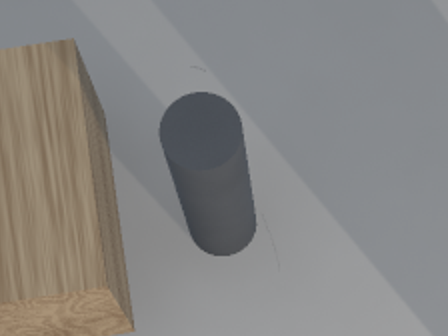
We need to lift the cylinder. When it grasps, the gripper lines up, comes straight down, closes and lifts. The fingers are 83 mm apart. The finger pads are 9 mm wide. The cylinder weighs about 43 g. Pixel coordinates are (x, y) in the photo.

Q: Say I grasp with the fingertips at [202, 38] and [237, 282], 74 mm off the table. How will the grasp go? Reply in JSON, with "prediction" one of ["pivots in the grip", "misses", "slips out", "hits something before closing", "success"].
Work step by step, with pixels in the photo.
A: Way in: clear.
The fingers overlap it by 21 mm from their tips.
Width at the pads: 25 mm
Once gripped, the pads press on it head-on.
Weight: about 43 g
Center of mass: [212, 182], 4 mm horizontally from the middle of where it's gripped
The pads can hold that.
Answer: {"prediction": "success"}
